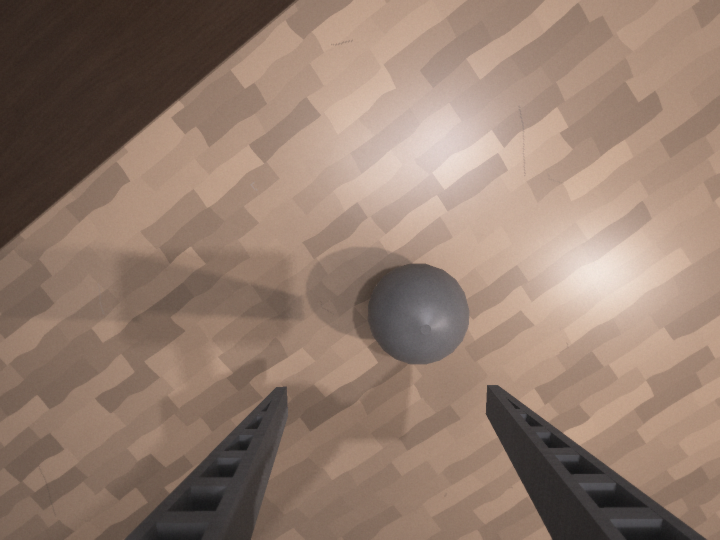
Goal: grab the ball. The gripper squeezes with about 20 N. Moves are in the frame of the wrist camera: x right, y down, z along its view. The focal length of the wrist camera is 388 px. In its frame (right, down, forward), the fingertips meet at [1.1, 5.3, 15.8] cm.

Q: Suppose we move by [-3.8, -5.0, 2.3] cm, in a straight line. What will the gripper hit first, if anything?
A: Nothing

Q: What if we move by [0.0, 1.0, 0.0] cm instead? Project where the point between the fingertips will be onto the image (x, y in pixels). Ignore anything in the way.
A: [386, 425]

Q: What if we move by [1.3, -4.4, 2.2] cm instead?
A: [411, 290]

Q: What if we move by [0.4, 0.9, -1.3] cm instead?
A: [401, 436]

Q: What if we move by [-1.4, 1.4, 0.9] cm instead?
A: [352, 426]

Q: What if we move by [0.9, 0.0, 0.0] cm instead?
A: [410, 400]

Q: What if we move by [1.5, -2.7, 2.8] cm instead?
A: [413, 325]
